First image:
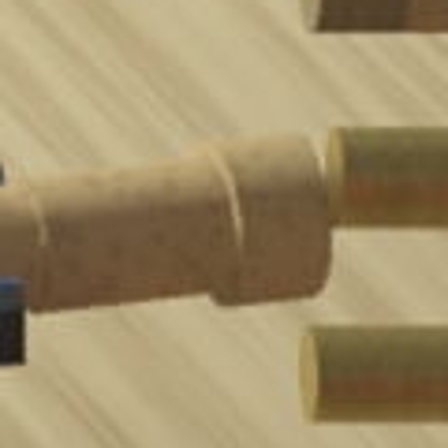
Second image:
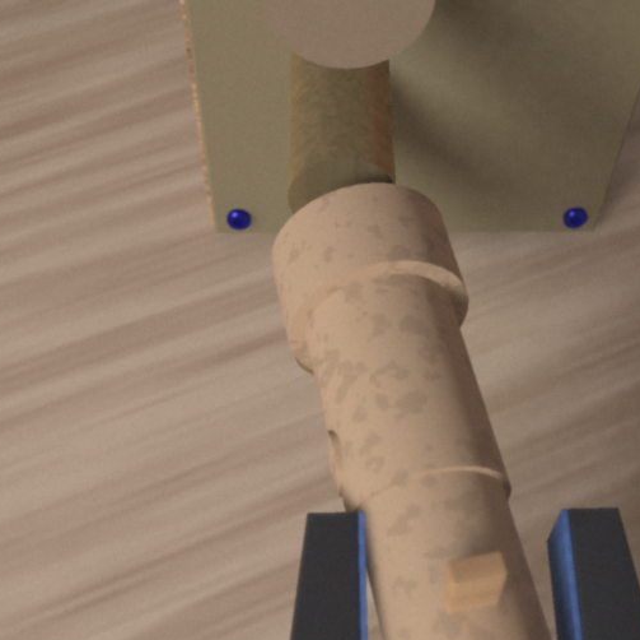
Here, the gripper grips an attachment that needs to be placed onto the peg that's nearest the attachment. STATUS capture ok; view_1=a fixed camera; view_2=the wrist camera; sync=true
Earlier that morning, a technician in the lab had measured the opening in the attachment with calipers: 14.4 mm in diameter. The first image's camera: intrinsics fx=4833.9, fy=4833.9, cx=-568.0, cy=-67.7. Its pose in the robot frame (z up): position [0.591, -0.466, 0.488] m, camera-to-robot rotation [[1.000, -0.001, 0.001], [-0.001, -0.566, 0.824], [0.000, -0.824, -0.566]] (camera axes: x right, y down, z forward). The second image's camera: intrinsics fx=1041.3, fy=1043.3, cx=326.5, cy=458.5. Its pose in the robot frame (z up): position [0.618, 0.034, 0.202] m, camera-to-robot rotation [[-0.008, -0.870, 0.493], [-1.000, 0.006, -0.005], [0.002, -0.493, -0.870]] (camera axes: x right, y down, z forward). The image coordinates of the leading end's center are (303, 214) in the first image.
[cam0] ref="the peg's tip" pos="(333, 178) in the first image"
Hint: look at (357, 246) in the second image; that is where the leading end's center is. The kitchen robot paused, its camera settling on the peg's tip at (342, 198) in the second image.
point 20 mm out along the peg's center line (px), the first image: (179, 178)
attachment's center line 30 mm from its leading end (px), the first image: (80, 240)
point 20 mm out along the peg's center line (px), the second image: (344, 331)
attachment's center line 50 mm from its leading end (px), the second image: (461, 621)
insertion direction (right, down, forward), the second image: [-0.01, -0.87, 0.49]
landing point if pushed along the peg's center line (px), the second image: (356, 223)
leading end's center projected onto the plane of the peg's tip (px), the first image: (332, 214)

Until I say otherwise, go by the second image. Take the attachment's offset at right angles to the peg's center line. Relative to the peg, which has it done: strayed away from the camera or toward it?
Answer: away

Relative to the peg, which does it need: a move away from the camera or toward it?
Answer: toward

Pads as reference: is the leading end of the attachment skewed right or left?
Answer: left

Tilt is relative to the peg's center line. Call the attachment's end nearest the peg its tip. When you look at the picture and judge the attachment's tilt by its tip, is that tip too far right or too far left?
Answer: The tip is too far left.

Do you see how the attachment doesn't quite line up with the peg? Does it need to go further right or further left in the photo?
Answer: It needs to go further left.

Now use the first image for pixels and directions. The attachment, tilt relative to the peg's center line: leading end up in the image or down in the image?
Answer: up

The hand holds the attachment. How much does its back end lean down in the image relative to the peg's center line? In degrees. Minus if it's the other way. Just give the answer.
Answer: 6

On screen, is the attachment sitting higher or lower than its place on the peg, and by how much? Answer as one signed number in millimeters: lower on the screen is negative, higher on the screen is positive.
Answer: -4.7 mm

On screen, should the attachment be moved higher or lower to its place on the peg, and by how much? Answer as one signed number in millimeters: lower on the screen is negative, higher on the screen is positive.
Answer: +4.7 mm
